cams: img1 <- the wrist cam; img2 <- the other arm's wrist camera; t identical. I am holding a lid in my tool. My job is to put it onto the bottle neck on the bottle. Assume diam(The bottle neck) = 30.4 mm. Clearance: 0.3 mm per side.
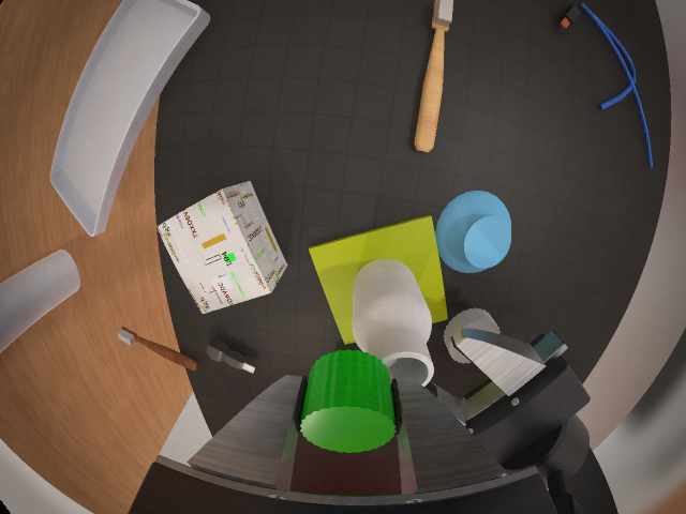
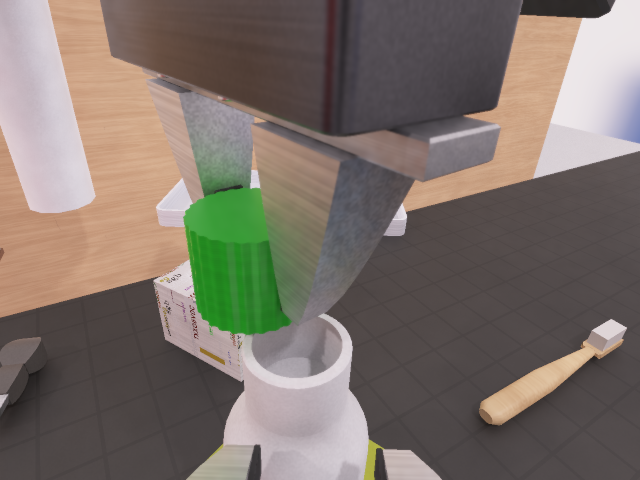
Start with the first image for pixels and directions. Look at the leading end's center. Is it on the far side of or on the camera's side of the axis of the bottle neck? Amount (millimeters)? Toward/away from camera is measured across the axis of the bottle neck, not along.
camera's side, 3.3 mm
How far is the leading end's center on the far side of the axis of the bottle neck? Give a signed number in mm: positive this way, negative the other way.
-3.3
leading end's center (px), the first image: (349, 378)
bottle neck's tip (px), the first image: (401, 376)
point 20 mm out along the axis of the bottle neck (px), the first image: (407, 411)
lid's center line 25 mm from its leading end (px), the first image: (348, 424)
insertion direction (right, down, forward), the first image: [0.02, -0.35, 0.94]
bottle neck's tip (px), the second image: (297, 342)
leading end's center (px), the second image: (254, 295)
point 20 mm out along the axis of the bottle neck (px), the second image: (297, 282)
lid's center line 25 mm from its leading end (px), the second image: (250, 224)
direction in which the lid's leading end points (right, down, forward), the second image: [-0.03, 0.87, 0.49]
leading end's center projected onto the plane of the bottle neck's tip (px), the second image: (254, 298)
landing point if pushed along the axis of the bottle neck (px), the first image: (349, 376)
